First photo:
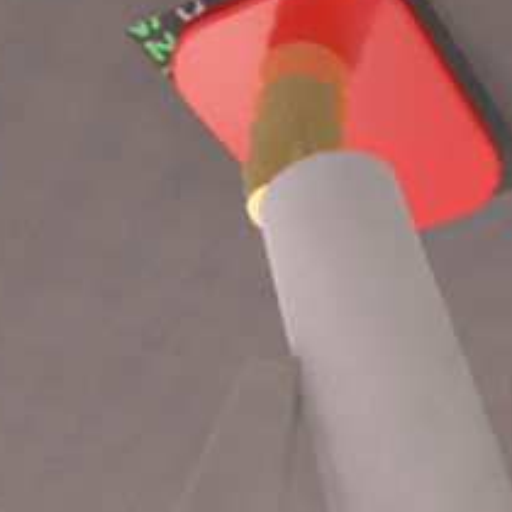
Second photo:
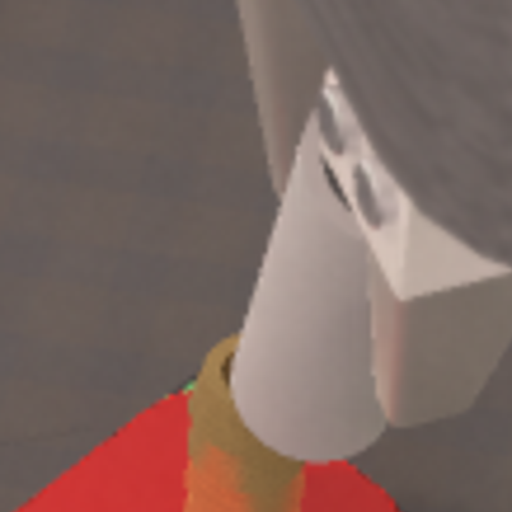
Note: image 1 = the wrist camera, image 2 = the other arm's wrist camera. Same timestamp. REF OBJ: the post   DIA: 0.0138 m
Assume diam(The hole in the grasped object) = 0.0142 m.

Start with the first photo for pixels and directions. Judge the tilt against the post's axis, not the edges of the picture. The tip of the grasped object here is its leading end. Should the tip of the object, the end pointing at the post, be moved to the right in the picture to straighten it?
Yes
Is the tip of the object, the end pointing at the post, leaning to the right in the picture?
No
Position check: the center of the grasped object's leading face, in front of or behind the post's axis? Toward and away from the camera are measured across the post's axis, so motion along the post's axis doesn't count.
in front
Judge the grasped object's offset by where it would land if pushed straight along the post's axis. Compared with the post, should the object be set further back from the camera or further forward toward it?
Further back
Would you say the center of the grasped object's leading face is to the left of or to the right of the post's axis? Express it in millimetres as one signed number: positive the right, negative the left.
5.0
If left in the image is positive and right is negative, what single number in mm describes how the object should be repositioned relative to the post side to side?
+5.0 mm
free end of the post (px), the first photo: [289, 210]
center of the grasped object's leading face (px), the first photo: [328, 200]
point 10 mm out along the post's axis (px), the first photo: [281, 270]
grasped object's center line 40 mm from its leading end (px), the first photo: [417, 487]
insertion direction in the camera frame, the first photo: [0.00, -0.75, 0.66]
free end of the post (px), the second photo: [253, 371]
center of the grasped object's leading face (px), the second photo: [313, 385]
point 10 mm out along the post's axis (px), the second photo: [257, 311]
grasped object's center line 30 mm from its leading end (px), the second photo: [361, 262]
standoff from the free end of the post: 2.6 mm
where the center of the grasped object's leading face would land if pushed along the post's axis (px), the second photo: [311, 400]
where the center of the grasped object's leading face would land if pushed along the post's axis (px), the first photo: [330, 186]
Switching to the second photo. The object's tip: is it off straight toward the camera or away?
Away, by 15°.
